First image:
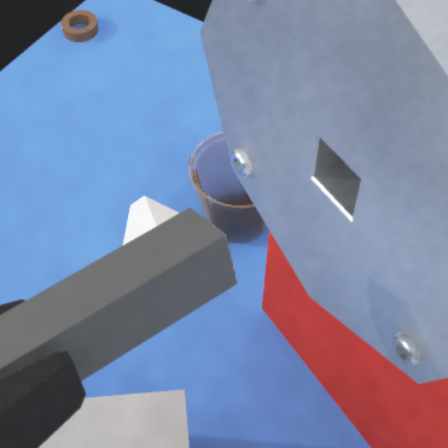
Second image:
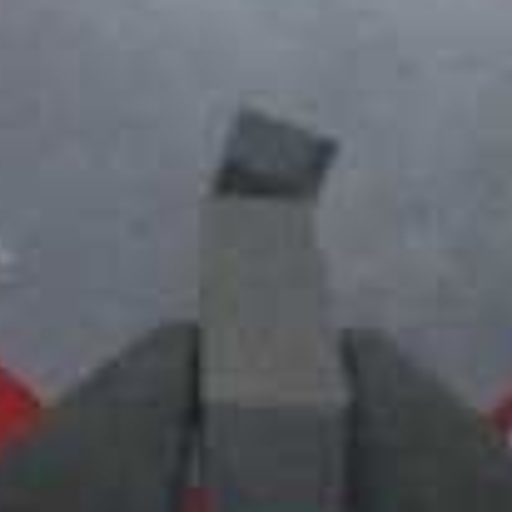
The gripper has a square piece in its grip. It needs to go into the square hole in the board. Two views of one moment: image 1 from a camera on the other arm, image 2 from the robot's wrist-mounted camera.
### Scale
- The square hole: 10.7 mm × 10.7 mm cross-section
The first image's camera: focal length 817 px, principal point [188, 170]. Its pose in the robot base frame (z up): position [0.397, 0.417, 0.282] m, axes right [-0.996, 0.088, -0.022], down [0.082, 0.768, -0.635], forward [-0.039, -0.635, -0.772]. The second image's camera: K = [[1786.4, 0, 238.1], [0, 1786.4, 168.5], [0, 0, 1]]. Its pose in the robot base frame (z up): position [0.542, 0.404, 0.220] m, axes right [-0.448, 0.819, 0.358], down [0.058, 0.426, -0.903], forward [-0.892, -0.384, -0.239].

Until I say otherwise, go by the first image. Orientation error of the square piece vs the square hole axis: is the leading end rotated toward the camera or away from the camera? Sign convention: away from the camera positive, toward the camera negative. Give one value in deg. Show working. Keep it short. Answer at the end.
Leading end at [214, 244]
30 mm back along its center line: [51, 341]
If it were straight, that would be at [47, 334]
The difference has a component of 0.5 px toward the camera
At about 0.61 px/mm, that's 0.5 / 0.61 = 0.8 mm
Its back end leans asin(0.8 / 30) = 2° that way, so its leading end points away from the camera
Final answer: 2

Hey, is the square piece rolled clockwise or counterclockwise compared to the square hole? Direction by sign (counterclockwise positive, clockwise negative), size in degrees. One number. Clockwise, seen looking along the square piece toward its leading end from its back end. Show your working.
Across its leading end, its midline runs from [208, 219] to [220, 268]
Matched to the square hole, that would run from [214, 225] to [214, 261]
So it's rolled about 19° counterclockwise
Final answer: 19

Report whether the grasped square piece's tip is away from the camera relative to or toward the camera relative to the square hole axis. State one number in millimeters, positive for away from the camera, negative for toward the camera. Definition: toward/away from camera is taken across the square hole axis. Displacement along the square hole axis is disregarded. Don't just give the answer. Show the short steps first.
The first image: leading end at [214, 244], square hole at [334, 178]
The second image: leading end at [254, 248], square hole at [272, 172]
Let g be the gap along the axis, d the offset away from the first image's camera, and s the offset downward in the first image
s ≈ 0.2 mm
In the first image it looks 21.9 mm out along the axis: 0.89 g + 0.46 d = 21.9
In the second image it looks -1.5 mm across the axis (right is positive): -0.75 d + 0.66 s = -1.5
Solving: g = 23.5 mm, d = 2.2 mm
Final answer: 2.2

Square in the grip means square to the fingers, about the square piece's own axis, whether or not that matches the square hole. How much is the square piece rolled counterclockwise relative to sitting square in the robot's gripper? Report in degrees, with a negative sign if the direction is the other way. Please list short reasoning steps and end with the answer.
Across its leading end, its midline runs from [208, 219] to [220, 268]
Square in the fingers, that would run from [208, 219] to [220, 268]
So it's rolled about 0°
Final answer: 0
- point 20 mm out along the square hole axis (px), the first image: [236, 231]
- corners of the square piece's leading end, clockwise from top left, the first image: [191, 206], [227, 233], [238, 283], [203, 253]
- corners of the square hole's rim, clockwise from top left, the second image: [243, 109], [336, 145], [300, 234], [208, 199]
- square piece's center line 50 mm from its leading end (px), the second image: [273, 467]
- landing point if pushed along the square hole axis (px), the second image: [258, 186]
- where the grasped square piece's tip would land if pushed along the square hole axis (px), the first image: [330, 182]

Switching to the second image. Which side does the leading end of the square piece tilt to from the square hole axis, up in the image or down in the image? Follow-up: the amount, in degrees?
up, 1 degree

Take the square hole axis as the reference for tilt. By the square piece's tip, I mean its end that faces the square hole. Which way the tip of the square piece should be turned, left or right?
It should be turned to the right.
